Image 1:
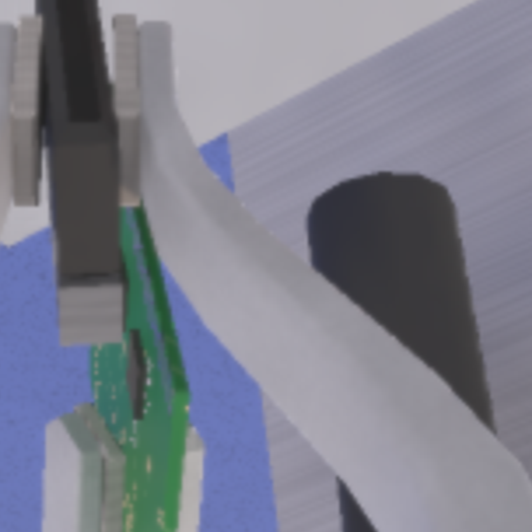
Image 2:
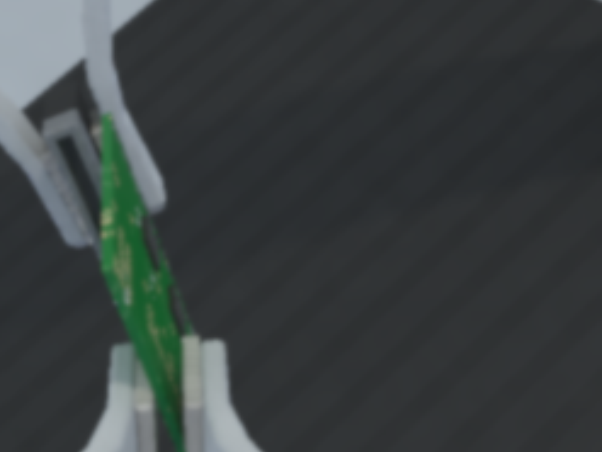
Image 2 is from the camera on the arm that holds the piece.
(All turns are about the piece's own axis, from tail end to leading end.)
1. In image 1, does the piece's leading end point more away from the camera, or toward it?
toward
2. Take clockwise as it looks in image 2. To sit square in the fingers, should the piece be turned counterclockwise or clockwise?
clockwise
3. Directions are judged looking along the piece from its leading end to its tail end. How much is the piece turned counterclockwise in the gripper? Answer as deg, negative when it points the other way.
-15
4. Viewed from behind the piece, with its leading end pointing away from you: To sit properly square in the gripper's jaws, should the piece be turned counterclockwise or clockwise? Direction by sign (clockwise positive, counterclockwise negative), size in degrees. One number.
15
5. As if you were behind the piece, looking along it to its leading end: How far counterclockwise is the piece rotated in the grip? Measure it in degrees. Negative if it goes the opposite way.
15
